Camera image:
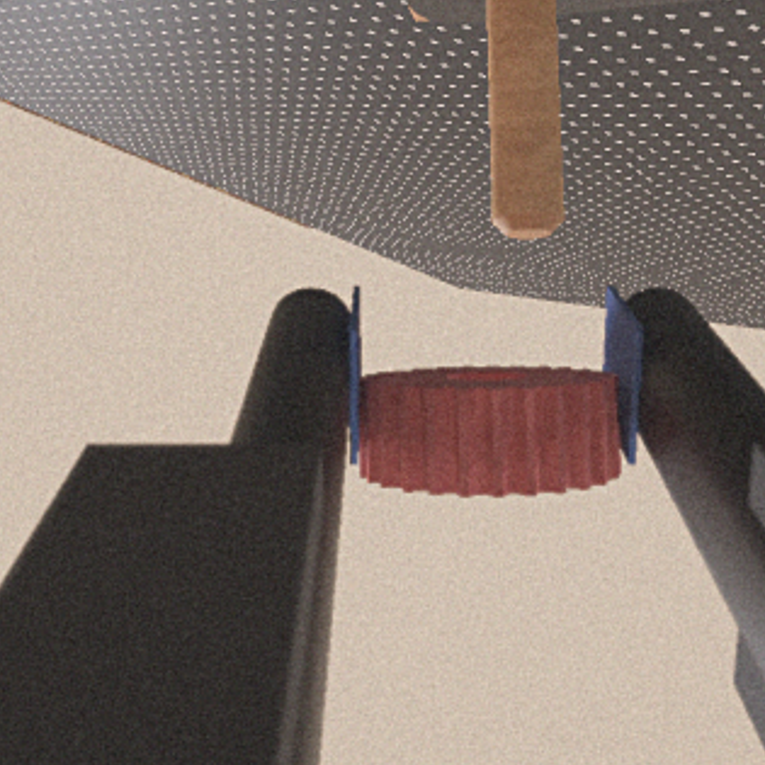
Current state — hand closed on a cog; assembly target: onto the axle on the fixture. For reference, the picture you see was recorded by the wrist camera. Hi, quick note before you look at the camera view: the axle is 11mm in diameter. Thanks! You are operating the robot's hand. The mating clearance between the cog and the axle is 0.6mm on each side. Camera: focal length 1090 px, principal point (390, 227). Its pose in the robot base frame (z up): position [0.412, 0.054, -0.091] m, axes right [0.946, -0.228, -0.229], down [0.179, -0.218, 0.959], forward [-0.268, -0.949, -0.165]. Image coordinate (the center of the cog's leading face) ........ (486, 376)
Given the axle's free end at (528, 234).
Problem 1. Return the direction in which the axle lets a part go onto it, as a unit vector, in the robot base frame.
[-0.24, 0.00, -0.97]
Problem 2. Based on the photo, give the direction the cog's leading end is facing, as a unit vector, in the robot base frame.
[-0.21, 0.18, -0.96]
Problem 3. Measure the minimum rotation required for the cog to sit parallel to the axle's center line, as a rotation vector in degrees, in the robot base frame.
[-10, 1, 2]
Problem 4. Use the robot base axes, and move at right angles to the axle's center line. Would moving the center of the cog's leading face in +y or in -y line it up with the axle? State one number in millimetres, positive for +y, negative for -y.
1.2
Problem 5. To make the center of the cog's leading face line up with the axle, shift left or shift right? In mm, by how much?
Right, 6.9 mm
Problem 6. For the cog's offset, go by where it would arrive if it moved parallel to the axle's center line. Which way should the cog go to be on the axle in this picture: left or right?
right
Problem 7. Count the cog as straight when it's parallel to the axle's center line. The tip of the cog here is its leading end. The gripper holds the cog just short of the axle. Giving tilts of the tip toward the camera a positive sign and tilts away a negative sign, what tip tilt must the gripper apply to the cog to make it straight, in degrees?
-10°
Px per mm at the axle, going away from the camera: 1.4
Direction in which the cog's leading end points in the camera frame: [-0.02, -1.00, 0.05]
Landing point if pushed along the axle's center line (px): (483, 238)
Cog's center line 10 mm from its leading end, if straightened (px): (488, 443)
